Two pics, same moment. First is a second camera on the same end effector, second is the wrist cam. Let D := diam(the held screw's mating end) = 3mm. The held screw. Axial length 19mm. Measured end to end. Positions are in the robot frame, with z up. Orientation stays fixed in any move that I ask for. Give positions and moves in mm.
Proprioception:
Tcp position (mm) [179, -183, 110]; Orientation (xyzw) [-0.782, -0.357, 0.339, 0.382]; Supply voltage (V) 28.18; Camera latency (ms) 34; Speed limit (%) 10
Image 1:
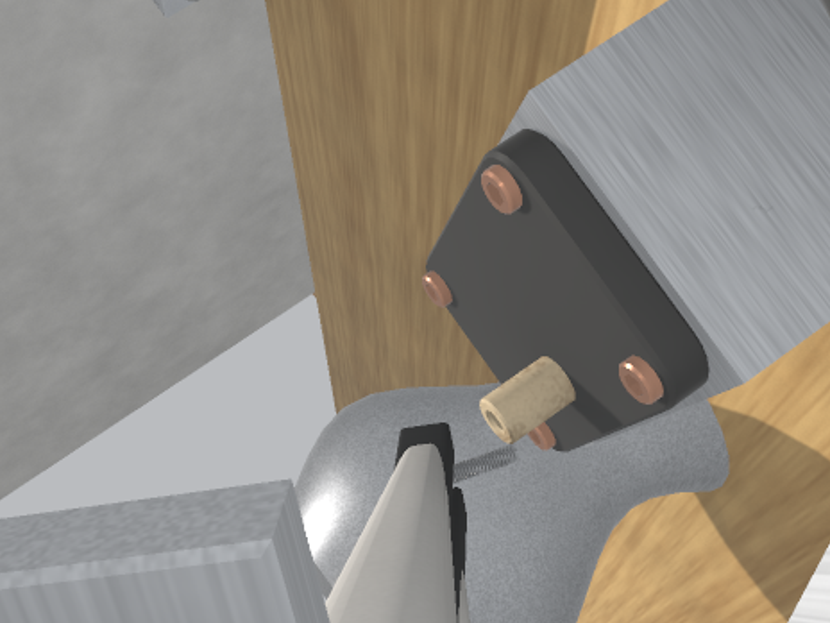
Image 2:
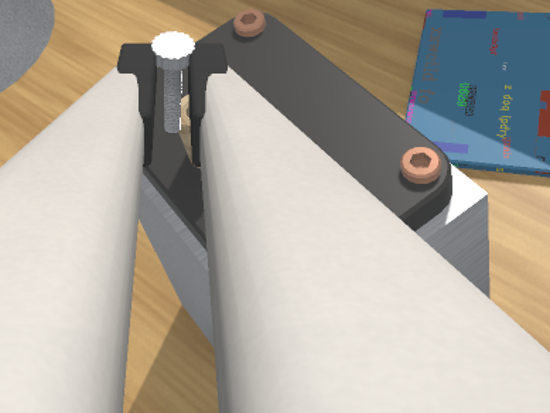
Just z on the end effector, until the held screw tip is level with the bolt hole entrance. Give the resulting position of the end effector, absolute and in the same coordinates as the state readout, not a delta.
[179, -183, 109]
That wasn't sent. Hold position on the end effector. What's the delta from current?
[0, 0, 0]
